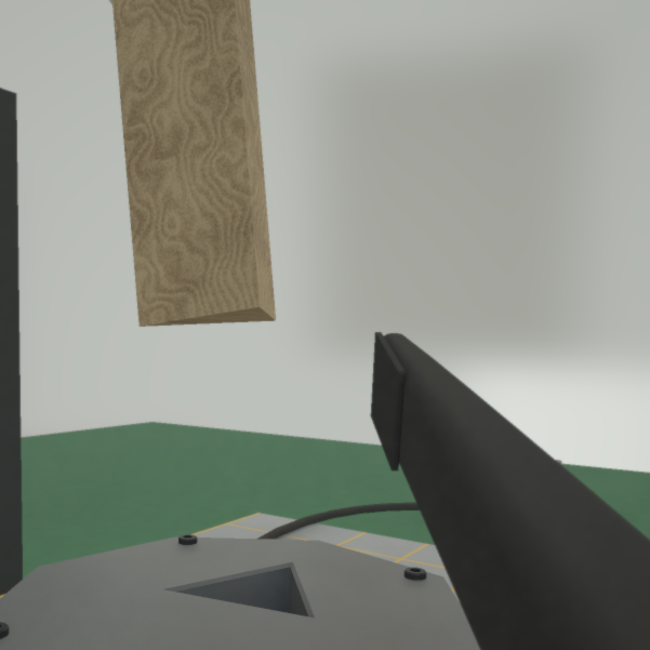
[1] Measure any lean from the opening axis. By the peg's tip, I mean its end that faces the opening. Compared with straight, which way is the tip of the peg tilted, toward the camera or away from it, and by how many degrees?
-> Toward the camera, 4°
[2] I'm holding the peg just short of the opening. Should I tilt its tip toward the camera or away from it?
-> Away from the camera.
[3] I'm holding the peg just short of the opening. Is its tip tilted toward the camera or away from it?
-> Toward the camera.
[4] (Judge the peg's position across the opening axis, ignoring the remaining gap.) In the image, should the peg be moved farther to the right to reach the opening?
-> Yes
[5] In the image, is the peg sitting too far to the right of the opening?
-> No
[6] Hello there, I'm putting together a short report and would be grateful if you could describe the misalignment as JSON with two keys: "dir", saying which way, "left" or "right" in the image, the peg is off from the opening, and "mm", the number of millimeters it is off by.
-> {"dir": "left", "mm": 9.0}
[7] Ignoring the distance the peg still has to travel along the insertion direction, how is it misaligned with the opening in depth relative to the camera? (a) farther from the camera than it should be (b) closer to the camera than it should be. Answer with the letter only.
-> b
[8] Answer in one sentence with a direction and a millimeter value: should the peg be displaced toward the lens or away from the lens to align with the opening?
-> It should be displaced 4.5 mm away from the lens.
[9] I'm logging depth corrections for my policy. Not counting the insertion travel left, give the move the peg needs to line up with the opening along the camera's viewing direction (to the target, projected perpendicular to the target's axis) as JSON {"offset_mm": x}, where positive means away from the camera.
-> {"offset_mm": 4.5}
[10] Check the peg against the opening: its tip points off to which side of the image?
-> Right
